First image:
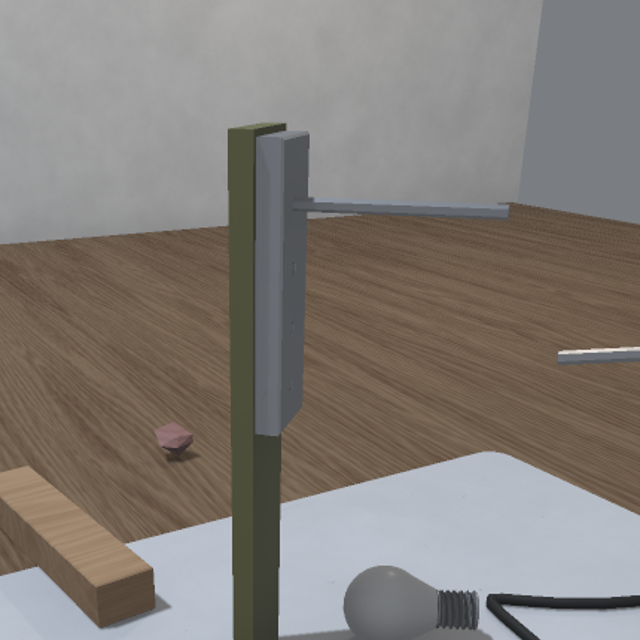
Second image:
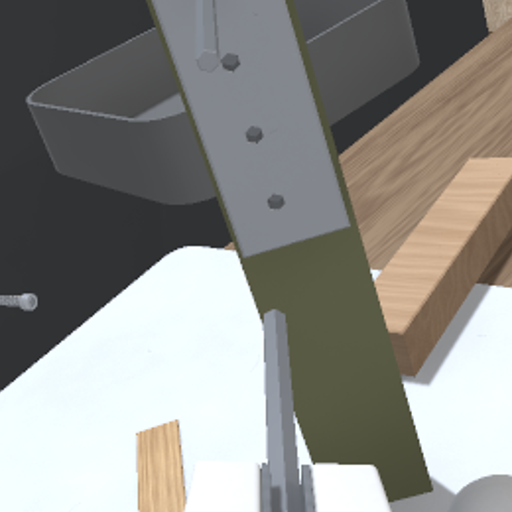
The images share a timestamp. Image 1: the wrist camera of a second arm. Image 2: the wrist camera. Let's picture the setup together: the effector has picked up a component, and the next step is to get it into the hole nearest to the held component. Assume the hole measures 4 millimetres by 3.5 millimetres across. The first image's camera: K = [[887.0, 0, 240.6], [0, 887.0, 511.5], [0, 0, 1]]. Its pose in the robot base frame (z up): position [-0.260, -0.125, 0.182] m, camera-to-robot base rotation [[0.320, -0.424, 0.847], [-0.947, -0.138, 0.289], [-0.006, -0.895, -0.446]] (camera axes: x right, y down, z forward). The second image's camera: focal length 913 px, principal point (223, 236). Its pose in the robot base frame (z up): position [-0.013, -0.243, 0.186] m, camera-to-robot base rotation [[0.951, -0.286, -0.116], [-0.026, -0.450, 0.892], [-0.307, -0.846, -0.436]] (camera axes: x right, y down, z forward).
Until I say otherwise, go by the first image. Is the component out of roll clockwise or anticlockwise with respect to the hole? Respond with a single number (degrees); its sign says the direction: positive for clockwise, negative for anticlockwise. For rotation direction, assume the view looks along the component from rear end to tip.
19
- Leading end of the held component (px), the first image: (557, 358)
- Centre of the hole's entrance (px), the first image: (292, 329)
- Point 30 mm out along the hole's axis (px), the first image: (399, 337)
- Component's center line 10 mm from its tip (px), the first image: (599, 356)
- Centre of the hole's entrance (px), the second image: (254, 135)
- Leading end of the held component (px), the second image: (274, 319)
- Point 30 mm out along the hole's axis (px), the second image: (263, 192)
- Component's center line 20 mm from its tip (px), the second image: (278, 385)
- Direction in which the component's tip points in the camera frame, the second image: [0.03, -0.32, 0.95]
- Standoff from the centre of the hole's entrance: 70.8 mm
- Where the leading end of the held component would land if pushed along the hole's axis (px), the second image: (249, 143)
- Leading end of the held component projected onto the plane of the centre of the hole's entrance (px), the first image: (290, 336)
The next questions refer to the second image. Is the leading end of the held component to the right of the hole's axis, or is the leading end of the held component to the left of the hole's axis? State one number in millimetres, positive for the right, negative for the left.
-1.3
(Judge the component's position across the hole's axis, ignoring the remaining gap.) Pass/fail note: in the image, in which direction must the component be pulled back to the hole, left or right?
Right
